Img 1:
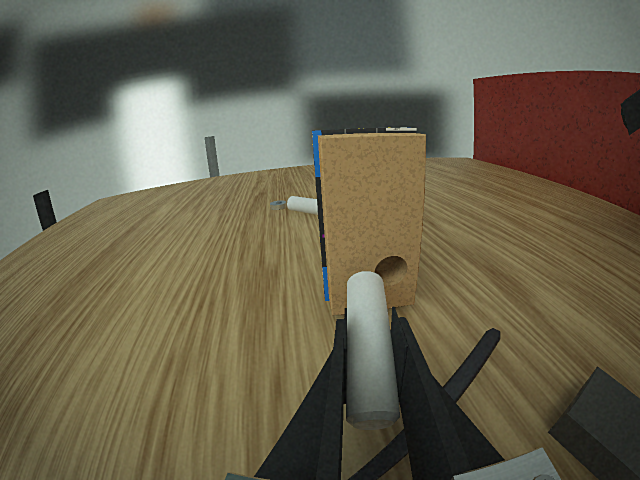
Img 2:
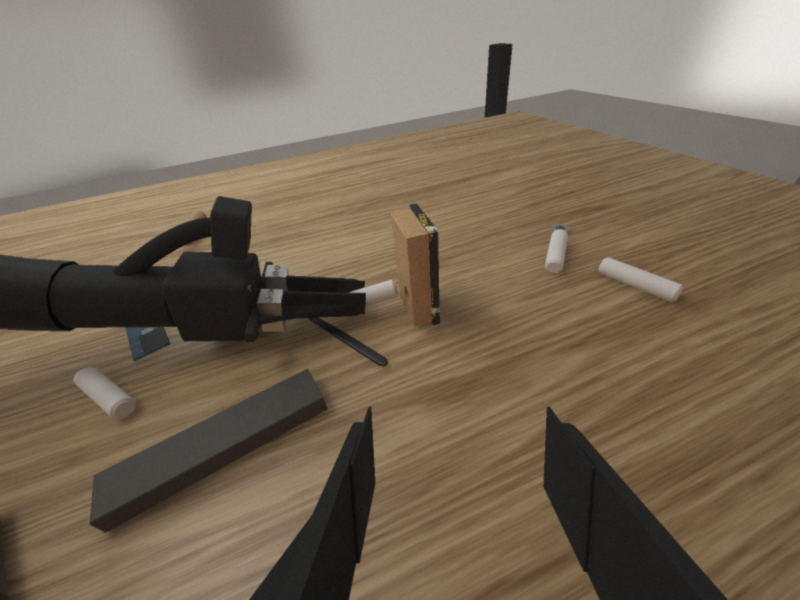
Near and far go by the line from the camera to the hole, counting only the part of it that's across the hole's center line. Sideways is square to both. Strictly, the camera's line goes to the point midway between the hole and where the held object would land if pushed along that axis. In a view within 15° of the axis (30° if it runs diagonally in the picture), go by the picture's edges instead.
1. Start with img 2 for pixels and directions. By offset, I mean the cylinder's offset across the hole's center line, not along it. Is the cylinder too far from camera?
Yes

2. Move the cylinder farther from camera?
No

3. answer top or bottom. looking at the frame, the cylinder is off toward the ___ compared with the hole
top

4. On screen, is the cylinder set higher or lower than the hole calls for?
higher

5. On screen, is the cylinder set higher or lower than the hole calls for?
higher

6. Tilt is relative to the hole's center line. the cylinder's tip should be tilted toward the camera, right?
no

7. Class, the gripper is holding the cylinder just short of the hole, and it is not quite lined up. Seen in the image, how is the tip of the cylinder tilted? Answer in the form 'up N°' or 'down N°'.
up 3°

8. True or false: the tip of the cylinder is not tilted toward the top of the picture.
False
